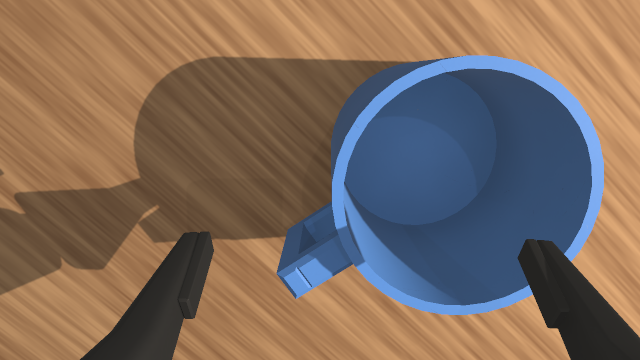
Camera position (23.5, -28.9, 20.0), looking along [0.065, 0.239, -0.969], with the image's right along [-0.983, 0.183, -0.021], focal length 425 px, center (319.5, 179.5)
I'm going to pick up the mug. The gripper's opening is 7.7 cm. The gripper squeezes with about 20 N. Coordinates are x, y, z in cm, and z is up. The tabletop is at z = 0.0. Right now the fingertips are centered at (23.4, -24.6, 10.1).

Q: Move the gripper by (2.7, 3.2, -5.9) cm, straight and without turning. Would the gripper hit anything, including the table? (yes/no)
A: yes

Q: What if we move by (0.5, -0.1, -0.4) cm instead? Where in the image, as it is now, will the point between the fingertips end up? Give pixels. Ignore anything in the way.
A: (343, 238)
